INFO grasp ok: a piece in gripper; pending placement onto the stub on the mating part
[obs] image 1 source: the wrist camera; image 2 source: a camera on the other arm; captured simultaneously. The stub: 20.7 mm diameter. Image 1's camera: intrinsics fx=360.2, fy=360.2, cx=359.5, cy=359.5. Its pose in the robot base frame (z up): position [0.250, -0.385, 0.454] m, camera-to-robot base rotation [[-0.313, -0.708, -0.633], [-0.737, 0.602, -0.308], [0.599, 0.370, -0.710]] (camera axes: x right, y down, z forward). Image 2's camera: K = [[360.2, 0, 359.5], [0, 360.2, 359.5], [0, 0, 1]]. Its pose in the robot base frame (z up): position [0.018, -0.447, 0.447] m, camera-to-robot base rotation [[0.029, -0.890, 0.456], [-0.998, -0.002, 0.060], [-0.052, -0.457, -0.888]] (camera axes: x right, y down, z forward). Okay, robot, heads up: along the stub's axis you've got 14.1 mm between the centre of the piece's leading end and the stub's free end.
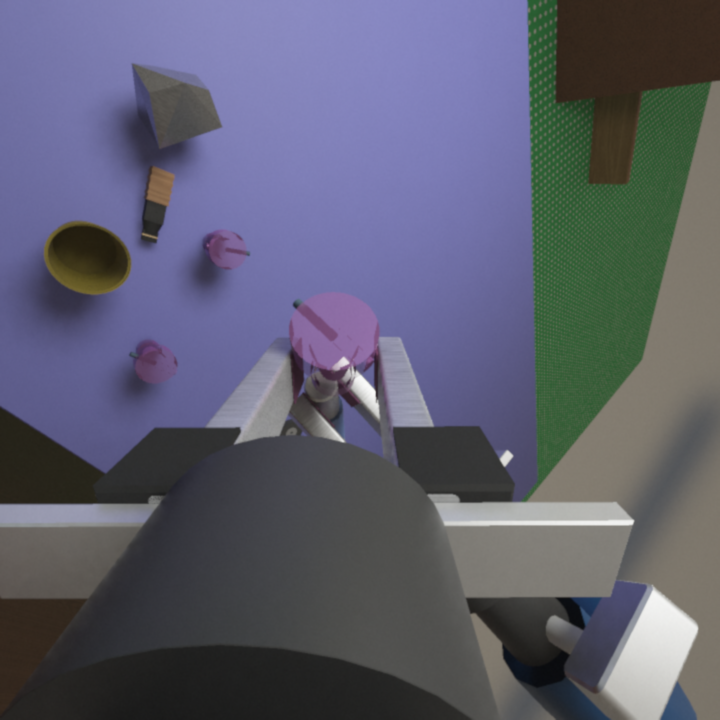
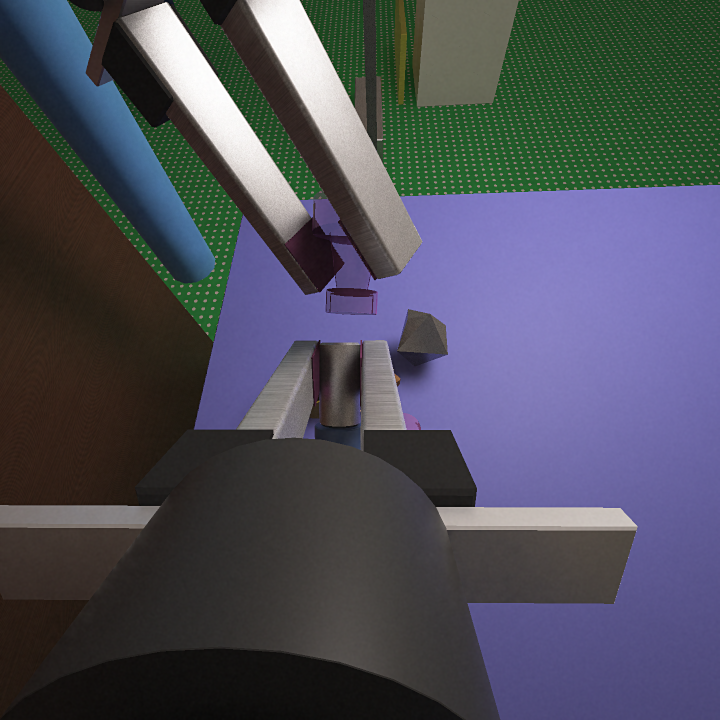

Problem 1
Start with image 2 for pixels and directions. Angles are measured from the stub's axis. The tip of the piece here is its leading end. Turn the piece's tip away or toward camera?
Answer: toward

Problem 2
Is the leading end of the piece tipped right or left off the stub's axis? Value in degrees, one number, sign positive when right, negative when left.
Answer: -2.6

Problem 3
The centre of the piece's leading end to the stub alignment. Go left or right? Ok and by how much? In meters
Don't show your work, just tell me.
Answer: Left, 0.006 m

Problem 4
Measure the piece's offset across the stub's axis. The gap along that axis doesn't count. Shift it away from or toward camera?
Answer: Away

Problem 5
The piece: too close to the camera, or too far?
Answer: Too close
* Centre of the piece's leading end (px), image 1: (333, 376)
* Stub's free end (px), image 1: (320, 385)
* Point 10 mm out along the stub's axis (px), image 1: (319, 378)
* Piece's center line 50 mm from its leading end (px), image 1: (334, 331)
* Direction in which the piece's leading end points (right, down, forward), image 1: [-0.08, 0.44, 0.89]
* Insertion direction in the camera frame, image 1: [-0.02, 0.43, 0.90]
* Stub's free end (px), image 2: (339, 342)
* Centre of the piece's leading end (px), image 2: (351, 313)
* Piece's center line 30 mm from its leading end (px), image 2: (353, 250)
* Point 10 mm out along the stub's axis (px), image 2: (339, 322)
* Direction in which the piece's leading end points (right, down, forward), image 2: [-0.05, 1.00, 0.08]
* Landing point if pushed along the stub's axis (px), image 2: (351, 342)
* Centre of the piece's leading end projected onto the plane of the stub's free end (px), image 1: (334, 385)
